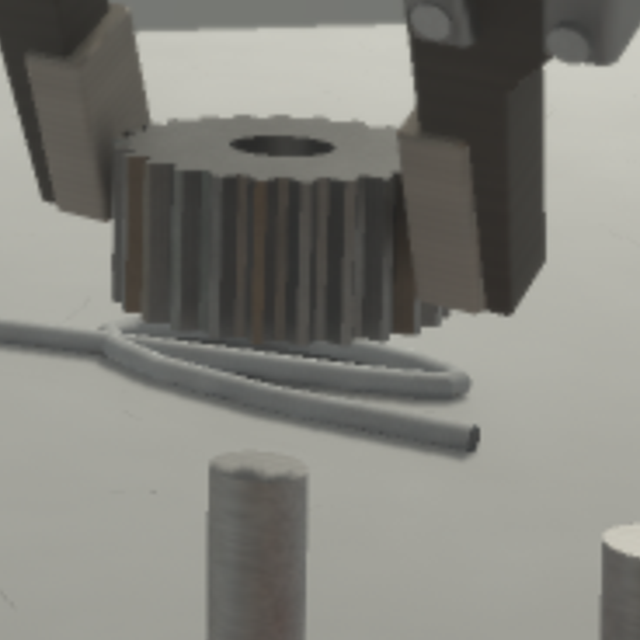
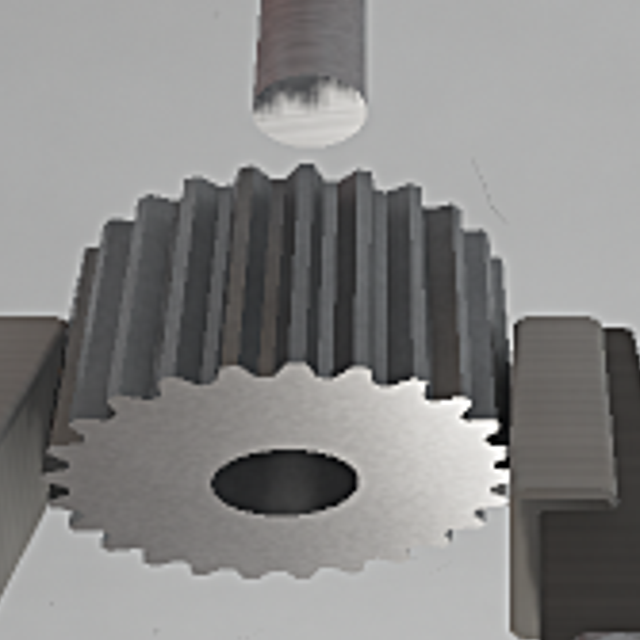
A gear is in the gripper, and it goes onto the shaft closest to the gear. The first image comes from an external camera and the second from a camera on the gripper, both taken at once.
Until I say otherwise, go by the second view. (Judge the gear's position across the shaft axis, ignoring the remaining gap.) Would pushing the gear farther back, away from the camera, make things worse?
Yes
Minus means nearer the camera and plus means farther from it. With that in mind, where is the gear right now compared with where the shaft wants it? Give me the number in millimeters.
+3 mm
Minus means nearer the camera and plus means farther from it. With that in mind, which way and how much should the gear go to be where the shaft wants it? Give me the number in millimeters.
-3 mm
